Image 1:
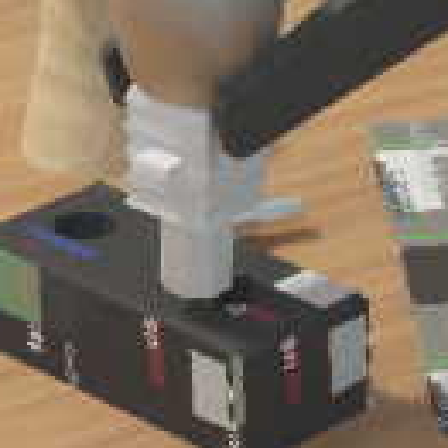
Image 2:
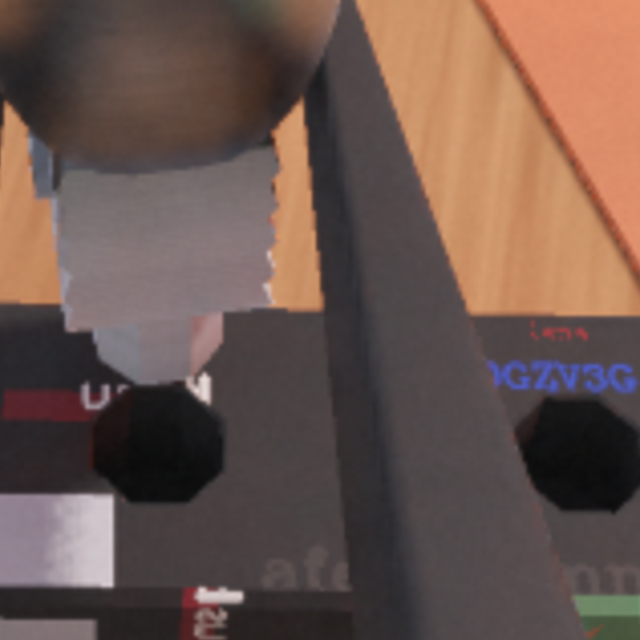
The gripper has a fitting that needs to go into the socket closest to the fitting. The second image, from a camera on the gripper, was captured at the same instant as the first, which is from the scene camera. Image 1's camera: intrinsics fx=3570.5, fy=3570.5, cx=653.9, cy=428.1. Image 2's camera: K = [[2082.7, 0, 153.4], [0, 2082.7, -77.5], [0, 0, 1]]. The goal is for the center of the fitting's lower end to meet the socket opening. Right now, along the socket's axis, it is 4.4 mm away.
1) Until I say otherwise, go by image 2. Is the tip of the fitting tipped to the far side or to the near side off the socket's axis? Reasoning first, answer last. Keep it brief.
Tip at (157, 330)
30 mm back along its center line: (154, 122)
If it were straight, that would be at (174, 115)
The difference has a component of 8.4 px to the near side
At about 10.26 px/mm, that's 8.4 / 10.26 = 0.8 mm
Its top leans asin(0.8 / 30) = 2° that way, so its tip points to the far side
Final answer: Far side

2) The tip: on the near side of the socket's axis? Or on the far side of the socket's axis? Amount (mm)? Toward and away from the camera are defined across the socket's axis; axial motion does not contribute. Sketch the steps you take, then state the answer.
Image 2: tip at (157, 330), socket at (158, 443)
Image 1: tip at (196, 282), socket at (234, 289)
Let g be the gap along the axis, d the offset away from image 2's camera, and s the offset to the right in image 2
s ≈ -0.9 mm
In image 2 it looks 9.5 mm out along the axis: 0.5 g + 0.87 d = 9.5
In image 1 it looks 1.3 mm out along the axis: 0.89 g - 0.28 d + 0.36 s = 1.3
Solving: g = 4.5 mm, d = 8.4 mm
Final answer: Far side, 8.4 mm

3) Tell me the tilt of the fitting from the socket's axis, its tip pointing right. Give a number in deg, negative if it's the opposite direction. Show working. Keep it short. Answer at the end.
Tip at (157, 330)
30 mm back along its center line: (154, 122)
If it were straight, that would be at (174, 115)
The difference has a component of 18.7 px left
At about 13.07 px/mm, that's 18.7 / 13.07 = 1.4 mm
Its top leans asin(1.4 / 30) = 3° that way, so its tip points right
Final answer: 3
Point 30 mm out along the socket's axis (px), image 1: (226, 122)
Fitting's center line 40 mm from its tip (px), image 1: (197, 57)
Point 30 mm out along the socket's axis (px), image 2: (175, 239)
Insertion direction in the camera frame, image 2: [-0.04, 0.69, 0.72]
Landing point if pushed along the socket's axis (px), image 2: (154, 358)
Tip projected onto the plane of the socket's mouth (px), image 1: (197, 306)
